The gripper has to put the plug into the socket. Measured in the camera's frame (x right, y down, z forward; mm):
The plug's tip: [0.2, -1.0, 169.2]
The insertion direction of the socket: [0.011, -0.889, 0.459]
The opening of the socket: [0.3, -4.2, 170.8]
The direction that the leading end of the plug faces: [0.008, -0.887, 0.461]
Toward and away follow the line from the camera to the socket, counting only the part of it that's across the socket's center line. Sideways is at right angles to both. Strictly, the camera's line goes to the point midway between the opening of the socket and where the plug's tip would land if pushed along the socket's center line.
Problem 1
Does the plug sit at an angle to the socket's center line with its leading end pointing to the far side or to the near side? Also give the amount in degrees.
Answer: 0°

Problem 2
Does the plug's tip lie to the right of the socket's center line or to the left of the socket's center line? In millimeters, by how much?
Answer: 0 mm

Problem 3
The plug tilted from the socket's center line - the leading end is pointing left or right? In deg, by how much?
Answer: 0°
